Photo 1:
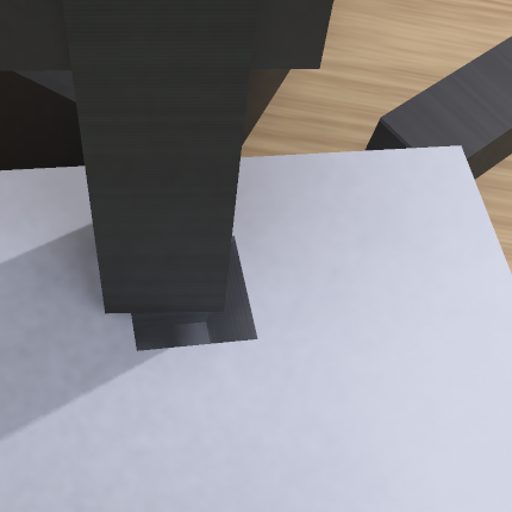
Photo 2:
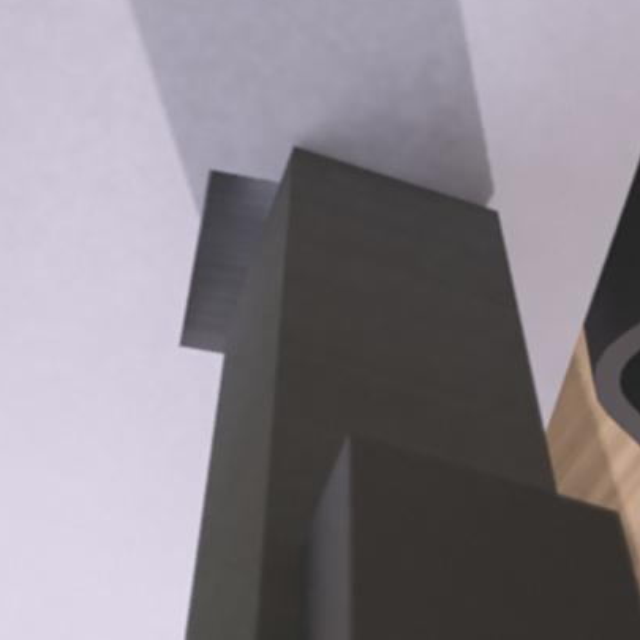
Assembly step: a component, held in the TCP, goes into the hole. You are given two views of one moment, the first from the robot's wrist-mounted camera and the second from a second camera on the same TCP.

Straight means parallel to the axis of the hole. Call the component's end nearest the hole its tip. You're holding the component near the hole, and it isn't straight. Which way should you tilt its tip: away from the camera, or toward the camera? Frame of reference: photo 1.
toward
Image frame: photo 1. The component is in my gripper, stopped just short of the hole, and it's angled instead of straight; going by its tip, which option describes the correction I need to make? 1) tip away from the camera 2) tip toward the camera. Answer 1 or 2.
2
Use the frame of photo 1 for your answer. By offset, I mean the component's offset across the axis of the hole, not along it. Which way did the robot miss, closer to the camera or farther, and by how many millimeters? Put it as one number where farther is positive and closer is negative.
+3.5 mm
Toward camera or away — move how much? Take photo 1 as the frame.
3.5 mm toward the camera.
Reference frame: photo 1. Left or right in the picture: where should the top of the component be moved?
Right
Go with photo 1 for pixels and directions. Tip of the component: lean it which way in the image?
Left
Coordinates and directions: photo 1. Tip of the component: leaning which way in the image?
Right
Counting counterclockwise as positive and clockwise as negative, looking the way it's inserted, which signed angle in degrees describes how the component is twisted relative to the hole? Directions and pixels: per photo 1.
-8°
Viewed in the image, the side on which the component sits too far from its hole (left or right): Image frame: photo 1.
Left
